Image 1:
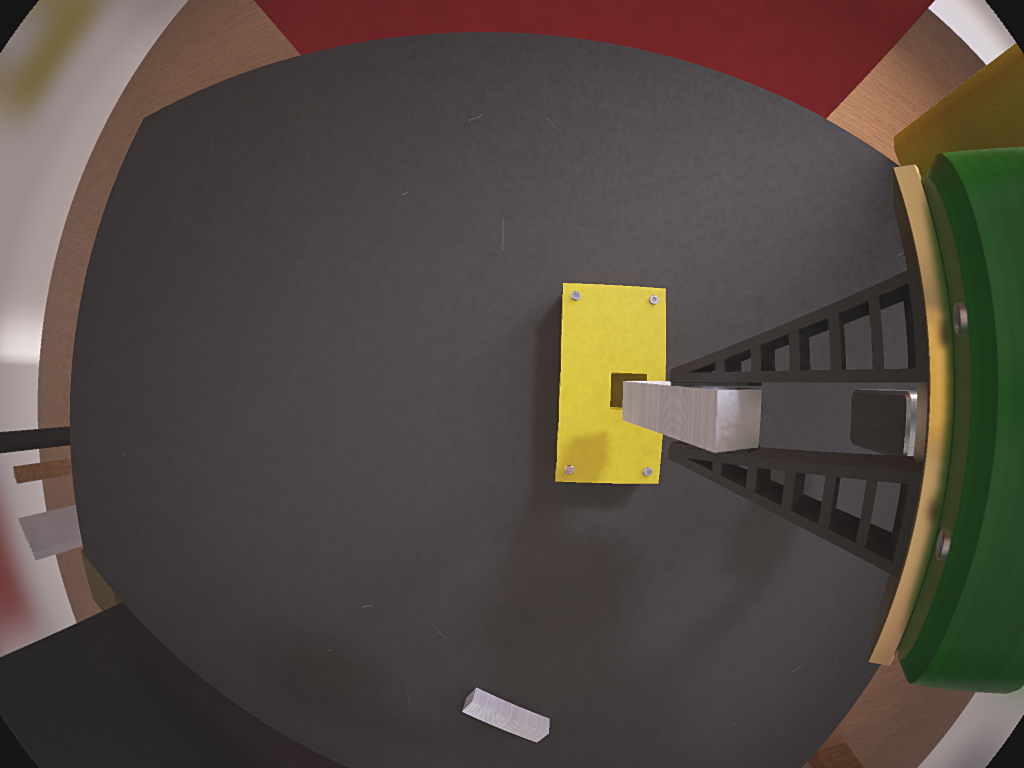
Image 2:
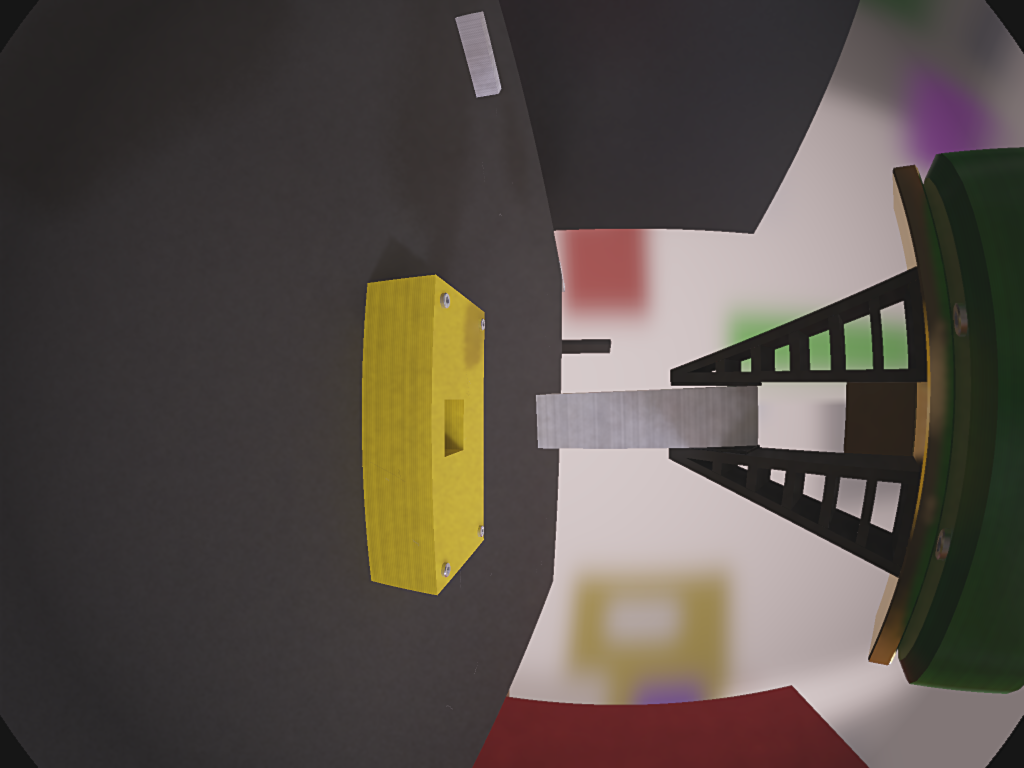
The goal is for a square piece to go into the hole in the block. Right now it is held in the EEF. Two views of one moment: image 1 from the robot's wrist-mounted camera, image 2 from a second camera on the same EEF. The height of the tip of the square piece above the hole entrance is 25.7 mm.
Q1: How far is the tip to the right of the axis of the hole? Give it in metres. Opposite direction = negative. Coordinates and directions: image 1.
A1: -0.0009
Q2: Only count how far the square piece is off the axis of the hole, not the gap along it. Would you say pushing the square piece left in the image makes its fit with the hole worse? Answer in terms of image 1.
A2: Yes
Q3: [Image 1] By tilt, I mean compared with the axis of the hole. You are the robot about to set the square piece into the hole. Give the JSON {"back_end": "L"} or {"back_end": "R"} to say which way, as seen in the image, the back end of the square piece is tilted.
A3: {"back_end": "R"}
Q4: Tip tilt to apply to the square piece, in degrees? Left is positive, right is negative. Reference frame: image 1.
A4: -12°
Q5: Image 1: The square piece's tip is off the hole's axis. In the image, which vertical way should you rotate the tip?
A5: Down
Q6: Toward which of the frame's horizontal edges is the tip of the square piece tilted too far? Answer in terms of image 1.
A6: Toward the top edge
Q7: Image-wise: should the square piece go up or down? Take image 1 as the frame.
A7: Up
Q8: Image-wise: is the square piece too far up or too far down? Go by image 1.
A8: Too far down
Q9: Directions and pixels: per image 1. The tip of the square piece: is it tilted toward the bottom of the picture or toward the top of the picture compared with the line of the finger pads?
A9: up
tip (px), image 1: [640, 400]
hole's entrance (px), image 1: [628, 391]
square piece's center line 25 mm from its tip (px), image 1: [676, 407]
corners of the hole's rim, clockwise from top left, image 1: [611, 372], [647, 373], [645, 410], [609, 409]
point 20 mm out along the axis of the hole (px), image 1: [639, 392]
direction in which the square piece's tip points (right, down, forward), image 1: [-0.10, -0.04, 0.99]
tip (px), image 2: [545, 419]
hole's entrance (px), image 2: [454, 426]
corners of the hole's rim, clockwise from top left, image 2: [444, 399], [463, 399], [463, 449], [444, 457]
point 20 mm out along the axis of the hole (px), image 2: [524, 428]
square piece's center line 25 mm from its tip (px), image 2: [639, 417]
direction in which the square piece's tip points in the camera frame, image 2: [-0.91, 0.04, 0.41]
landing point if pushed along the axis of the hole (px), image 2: [455, 417]
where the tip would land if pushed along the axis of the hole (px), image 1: [626, 397]
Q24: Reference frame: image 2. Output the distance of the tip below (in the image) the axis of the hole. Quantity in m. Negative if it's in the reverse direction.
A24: -0.0025
